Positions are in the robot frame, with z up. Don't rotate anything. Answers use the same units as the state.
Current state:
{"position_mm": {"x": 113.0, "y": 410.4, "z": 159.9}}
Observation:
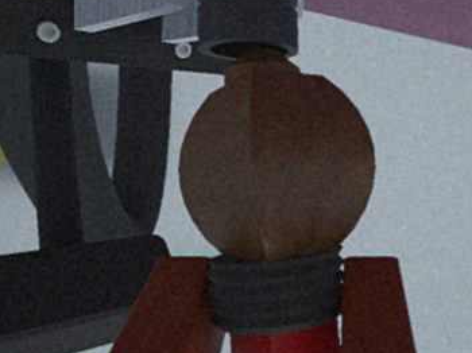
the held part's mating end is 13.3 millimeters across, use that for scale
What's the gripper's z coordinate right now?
159.9 mm

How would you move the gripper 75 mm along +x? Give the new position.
{"x": 188.0, "y": 410.4, "z": 159.9}
